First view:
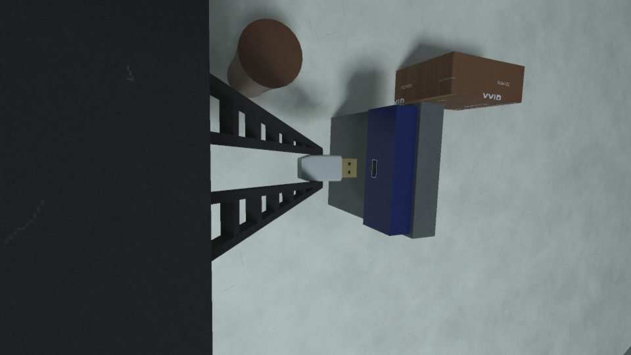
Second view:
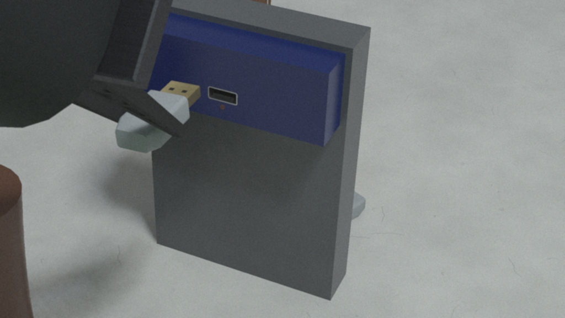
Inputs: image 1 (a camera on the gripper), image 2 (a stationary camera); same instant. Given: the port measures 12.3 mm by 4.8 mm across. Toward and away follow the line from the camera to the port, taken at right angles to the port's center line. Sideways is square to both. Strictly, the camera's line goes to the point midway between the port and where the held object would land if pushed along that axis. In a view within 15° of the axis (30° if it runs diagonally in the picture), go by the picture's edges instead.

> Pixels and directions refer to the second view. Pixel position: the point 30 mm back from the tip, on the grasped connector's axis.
(143,129)
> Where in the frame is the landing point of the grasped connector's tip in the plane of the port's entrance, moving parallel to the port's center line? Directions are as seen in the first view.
(388,168)
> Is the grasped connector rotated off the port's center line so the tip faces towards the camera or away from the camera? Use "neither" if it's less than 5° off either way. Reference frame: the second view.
neither
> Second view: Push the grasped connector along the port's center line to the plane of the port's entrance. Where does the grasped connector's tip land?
(219,57)
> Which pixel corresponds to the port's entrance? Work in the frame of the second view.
(222,95)
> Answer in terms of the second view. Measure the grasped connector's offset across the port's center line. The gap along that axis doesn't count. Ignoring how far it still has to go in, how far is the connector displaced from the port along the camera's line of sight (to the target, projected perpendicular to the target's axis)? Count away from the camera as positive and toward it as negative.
-12.0 mm
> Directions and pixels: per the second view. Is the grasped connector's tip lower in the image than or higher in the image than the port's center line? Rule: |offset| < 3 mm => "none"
Higher
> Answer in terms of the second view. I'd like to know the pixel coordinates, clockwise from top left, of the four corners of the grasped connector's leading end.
(171,80), (200,85), (201,96), (172,90)
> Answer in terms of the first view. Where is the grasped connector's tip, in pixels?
(355,168)
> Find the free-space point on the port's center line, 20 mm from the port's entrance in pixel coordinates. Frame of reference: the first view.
(350,168)
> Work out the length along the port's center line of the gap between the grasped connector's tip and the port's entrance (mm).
26.4 mm
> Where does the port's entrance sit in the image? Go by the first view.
(374,168)
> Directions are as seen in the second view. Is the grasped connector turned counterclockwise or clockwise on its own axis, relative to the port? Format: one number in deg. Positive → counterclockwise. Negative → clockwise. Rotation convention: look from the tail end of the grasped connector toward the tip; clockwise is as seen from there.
4.1
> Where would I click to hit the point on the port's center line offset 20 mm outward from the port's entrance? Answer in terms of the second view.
(198,119)
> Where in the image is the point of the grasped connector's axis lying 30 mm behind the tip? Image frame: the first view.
(312,168)
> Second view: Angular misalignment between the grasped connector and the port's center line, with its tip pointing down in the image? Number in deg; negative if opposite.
-0.9
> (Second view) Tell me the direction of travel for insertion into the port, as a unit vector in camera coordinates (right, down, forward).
[0.40, -0.51, 0.76]
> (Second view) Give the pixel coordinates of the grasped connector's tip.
(186,88)
